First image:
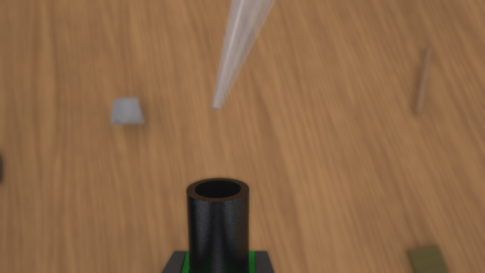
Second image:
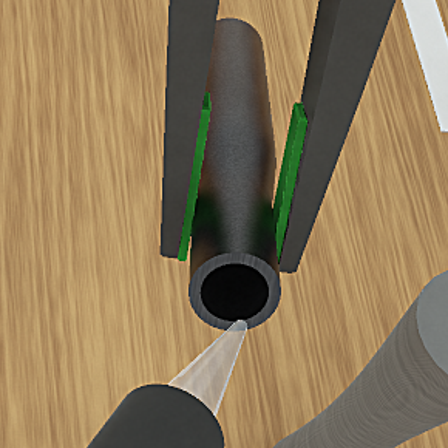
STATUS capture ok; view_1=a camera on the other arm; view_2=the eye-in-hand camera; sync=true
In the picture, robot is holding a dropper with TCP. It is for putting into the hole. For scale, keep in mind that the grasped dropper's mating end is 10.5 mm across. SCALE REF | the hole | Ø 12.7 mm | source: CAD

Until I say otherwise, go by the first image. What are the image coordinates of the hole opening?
(217, 188)

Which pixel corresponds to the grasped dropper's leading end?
(215, 108)

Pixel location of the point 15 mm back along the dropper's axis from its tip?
(236, 46)

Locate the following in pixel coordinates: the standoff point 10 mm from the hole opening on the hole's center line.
(217, 153)

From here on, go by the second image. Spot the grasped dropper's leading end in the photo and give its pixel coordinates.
(241, 325)

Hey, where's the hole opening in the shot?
(234, 292)

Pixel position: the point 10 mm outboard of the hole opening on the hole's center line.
(235, 321)

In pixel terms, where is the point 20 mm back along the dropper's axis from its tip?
(199, 388)

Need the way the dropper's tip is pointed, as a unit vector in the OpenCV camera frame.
[0.46, -0.47, 0.75]

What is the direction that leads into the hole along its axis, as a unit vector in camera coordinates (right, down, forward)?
[0.13, -0.53, 0.84]

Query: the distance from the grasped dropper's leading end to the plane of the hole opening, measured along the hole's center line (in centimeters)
2.30

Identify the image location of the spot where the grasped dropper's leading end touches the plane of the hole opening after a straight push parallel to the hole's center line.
(238, 258)

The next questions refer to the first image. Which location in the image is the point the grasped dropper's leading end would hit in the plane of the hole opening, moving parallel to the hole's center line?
(217, 200)

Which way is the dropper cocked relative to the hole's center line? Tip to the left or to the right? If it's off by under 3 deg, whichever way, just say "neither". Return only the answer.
Left

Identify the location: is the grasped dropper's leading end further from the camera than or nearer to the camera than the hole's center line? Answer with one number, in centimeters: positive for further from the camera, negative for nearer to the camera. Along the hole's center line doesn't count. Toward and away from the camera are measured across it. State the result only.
-0.74

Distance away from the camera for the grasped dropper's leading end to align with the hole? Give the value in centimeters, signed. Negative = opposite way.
0.74

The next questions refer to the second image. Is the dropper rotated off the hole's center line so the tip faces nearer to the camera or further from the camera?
Further

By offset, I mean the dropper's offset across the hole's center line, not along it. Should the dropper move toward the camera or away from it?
away

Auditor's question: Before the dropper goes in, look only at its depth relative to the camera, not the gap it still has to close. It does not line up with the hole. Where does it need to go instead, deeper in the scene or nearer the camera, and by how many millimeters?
Deeper in the scene, 7.3 mm
